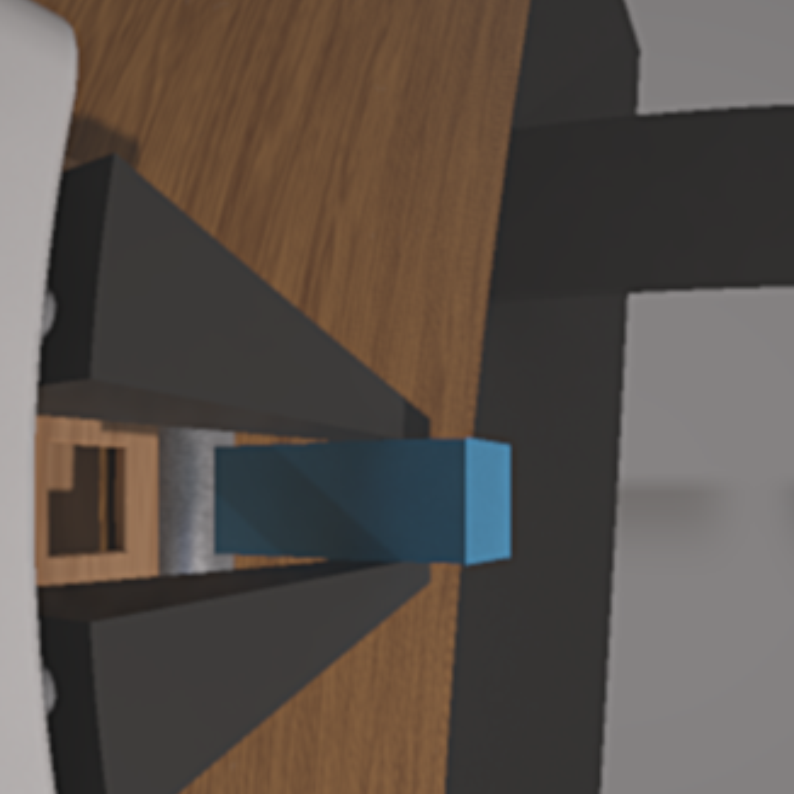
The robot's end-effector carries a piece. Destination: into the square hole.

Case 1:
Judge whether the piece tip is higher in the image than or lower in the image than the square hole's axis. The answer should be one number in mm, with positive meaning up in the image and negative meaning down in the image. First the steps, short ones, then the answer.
Tip at [246, 500], square hole at [89, 498]
Gap along the axis ≈ 38.8 mm
Pushed straight in, it lands at [126, 500]
Its miss has a component of 1.4 px down in the image
Scale that way ≈ 4.22 px/mm
Offset = 1.4 / 4.22 = 0.3 mm
Answer: -0.3

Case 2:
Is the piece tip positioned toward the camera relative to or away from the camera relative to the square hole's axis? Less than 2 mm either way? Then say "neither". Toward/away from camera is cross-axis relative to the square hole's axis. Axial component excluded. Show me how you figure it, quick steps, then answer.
Tip at [246, 500], square hole at [89, 498]
Gap along the axis ≈ 38.8 mm
Pushed straight in, it lands at [126, 500]
Its miss has a component of 37.7 px away from the camera
Scale that way ≈ 2.95 px/mm
Offset = 37.7 / 2.95 = 12.8 mm
Answer: away

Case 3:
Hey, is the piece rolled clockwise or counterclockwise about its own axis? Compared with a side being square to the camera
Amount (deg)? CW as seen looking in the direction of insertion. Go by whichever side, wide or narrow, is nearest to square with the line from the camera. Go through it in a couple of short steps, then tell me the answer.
Across its tip, its midline runs from [246, 551] to [246, 448]
Square to the camera, that would run from [246, 551] to [246, 448]
So it's rolled about 0°
Answer: 0 deg
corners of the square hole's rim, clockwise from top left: [49, 441], [127, 446], [126, 551], [49, 556]
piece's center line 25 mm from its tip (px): [340, 500]
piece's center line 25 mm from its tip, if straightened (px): [340, 500]
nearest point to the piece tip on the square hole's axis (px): [208, 498]
